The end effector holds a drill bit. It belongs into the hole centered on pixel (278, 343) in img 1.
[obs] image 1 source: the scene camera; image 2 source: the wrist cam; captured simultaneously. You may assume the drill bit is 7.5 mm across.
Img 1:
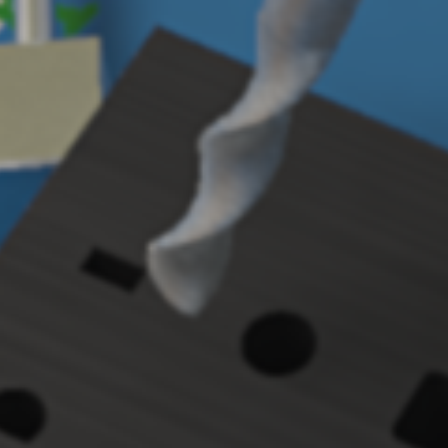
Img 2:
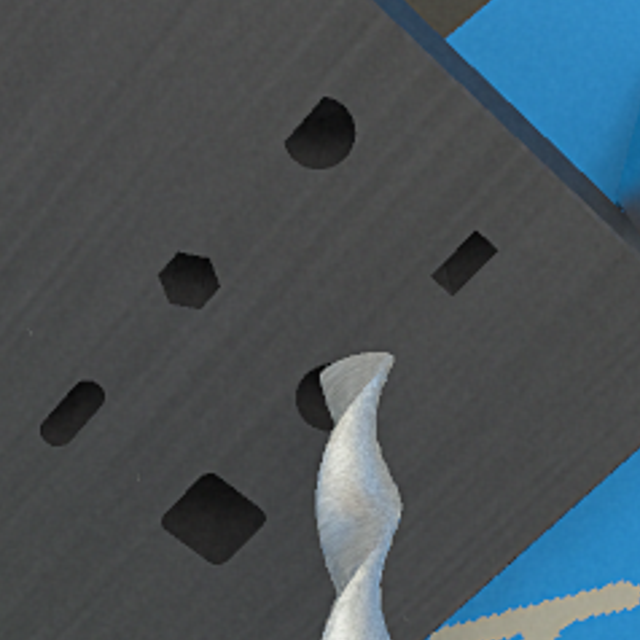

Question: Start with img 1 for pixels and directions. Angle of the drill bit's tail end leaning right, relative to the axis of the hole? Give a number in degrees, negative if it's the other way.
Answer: 23
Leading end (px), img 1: (174, 285)
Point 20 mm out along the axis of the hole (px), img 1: (255, 239)
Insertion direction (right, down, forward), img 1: [-0.05, 0.45, 0.89]
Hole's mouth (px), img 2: (332, 398)
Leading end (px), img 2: (356, 368)
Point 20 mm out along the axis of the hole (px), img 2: (338, 488)
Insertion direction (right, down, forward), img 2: [0.00, -0.51, 0.86]
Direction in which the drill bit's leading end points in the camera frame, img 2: [0.02, -0.81, 0.59]
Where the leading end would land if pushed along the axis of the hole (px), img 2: (351, 320)
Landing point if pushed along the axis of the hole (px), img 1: (191, 347)
